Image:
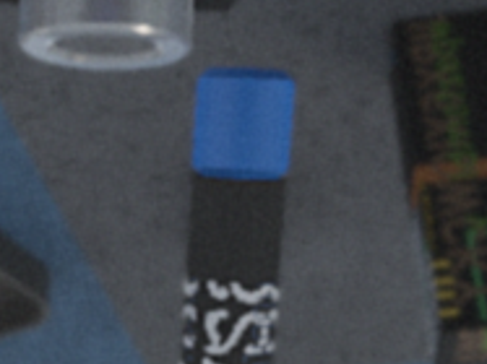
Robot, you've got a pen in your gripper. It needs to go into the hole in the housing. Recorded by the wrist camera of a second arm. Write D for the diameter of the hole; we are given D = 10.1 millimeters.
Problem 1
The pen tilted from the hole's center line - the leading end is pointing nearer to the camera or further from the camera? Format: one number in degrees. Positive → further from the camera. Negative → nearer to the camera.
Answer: -10
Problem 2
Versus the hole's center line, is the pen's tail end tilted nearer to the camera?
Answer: no
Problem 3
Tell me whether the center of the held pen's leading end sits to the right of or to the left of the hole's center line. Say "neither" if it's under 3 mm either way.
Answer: right
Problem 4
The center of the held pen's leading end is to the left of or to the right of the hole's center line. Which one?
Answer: right
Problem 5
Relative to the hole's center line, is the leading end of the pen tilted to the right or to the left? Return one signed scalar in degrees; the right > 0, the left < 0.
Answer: 1
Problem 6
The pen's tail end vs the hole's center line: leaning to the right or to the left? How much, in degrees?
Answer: 1 deg left
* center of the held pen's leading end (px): [246, 69]
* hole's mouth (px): [105, 50]
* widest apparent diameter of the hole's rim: 105 px
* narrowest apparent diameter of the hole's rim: 26 px
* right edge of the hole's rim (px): [157, 51]
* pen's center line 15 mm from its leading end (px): [236, 223]
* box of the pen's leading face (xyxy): [208, 67, 284, 72]
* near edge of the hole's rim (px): [101, 36]
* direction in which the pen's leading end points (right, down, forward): [0.04, -0.98, -0.17]
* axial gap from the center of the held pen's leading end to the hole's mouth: 1.1 mm
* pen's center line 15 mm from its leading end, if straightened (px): [241, 224]
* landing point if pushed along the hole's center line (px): [247, 58]
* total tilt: 10 deg
